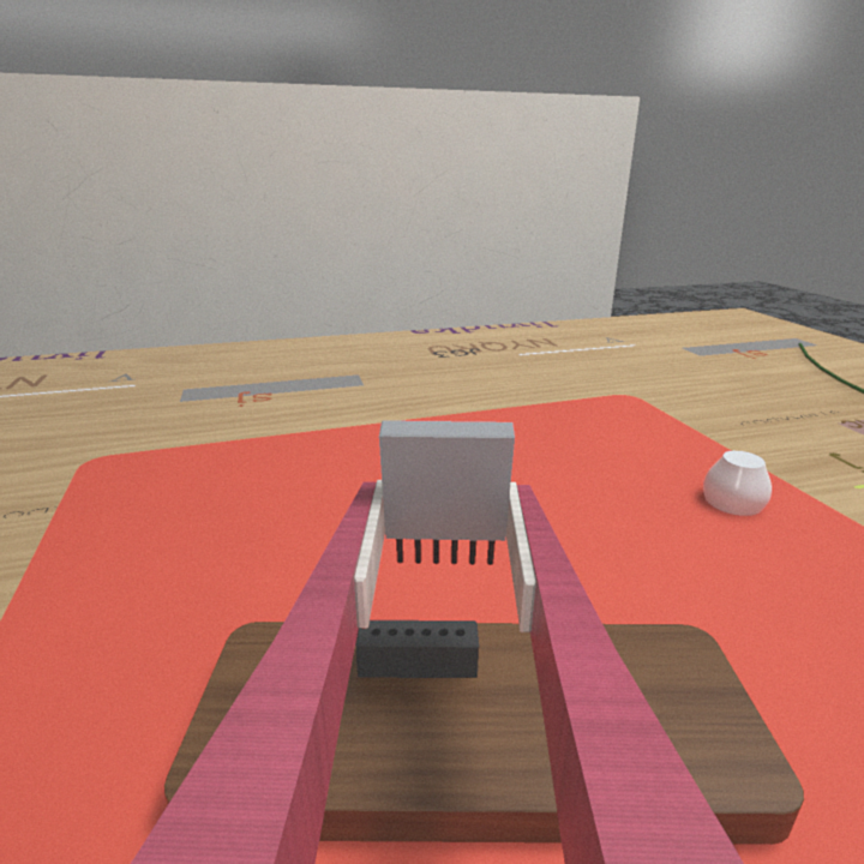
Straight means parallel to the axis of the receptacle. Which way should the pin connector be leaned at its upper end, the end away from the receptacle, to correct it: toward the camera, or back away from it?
Back away from it
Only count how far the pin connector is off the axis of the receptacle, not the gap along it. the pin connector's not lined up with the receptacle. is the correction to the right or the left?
to the left
